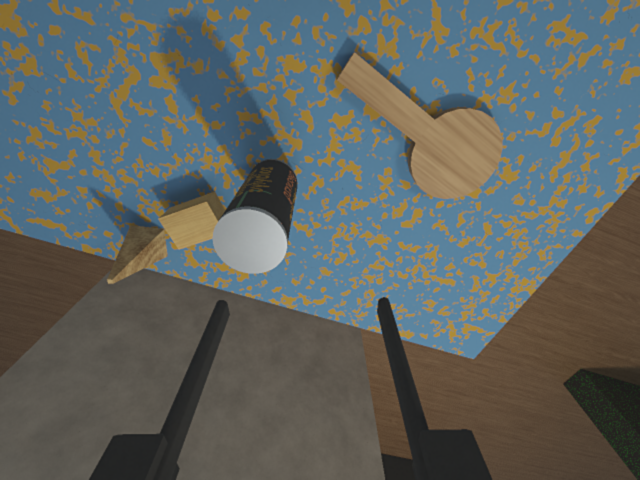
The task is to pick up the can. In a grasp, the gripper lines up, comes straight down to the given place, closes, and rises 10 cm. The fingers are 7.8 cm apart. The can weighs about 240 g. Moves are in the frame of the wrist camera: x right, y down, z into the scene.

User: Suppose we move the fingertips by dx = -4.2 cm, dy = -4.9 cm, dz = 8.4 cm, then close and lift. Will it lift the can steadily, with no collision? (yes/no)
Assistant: yes

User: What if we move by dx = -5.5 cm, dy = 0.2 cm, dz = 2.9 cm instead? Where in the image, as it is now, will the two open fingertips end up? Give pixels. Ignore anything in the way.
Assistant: (154, 301) and (279, 299)

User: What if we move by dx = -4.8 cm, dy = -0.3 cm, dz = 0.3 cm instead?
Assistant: (140, 301) and (286, 299)

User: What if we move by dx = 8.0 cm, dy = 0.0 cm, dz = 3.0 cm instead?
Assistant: (371, 297) and (497, 295)

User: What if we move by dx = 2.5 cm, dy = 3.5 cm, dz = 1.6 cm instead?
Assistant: (280, 363) and (415, 361)

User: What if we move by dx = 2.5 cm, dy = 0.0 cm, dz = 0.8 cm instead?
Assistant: (278, 305) and (419, 303)

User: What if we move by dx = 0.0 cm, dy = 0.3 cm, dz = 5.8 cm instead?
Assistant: (253, 294) and (362, 292)

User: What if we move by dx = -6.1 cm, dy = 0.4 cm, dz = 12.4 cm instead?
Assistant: (203, 282) and (286, 281)

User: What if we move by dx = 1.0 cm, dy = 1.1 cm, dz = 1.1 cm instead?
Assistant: (253, 322) and (392, 320)
